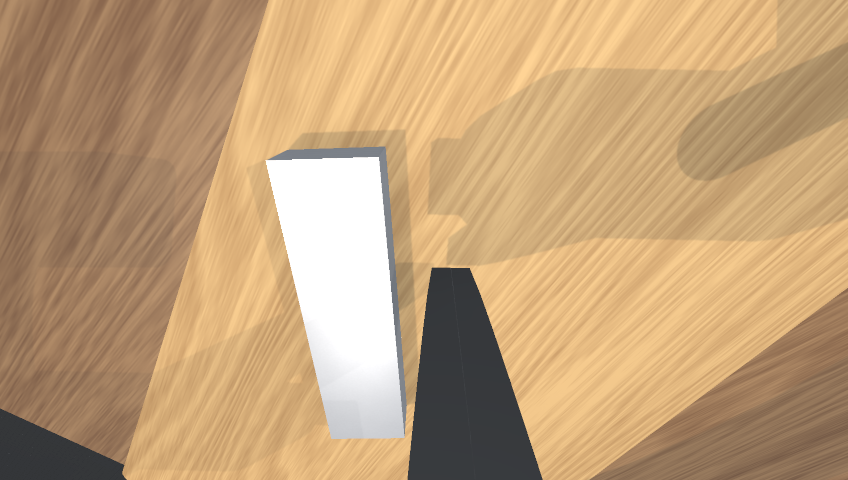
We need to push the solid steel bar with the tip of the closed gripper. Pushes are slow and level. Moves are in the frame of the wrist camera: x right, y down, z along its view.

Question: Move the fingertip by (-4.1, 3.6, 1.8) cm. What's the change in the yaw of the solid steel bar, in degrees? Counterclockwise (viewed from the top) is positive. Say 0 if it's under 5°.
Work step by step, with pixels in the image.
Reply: The push goes from (449, 278) to (355, 355).
In the image, it goes mostly left.
The center of mass is at (354, 314). Projected to the push's height, it's at (352, 322).
The push's line passes below the center of mass.
Pushing left, below the center of mass, turns it clockwise.
Answer: -11
